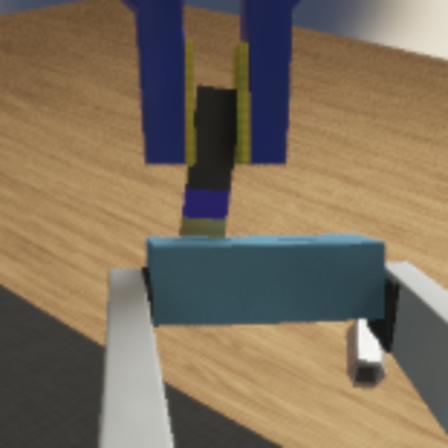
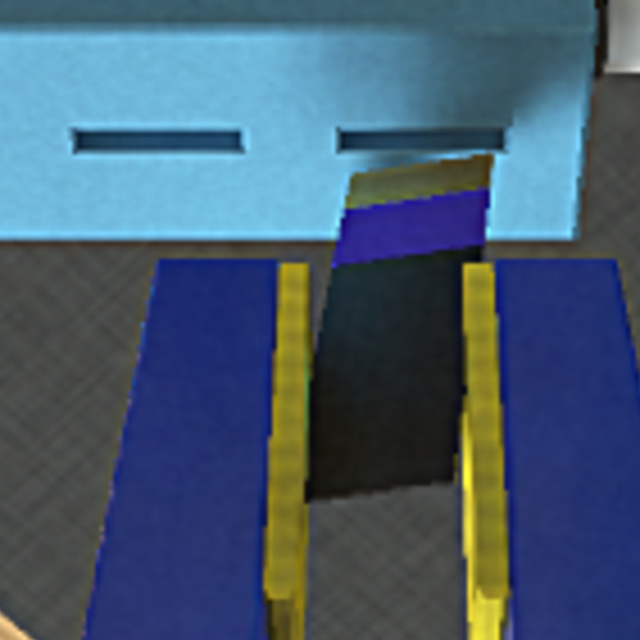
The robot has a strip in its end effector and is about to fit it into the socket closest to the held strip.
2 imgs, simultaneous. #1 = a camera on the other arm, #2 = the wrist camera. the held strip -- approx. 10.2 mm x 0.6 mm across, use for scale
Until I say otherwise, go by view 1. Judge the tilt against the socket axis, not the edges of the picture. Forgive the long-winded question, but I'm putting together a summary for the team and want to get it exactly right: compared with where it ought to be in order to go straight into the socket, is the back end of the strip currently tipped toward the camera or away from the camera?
Toward
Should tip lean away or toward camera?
toward
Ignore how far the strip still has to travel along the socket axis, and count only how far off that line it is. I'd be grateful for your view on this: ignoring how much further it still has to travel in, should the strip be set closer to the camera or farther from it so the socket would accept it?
closer
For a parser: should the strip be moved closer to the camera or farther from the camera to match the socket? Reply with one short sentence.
It should be moved closer to the camera.
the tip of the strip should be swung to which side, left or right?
right
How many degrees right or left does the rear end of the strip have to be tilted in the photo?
7° left.
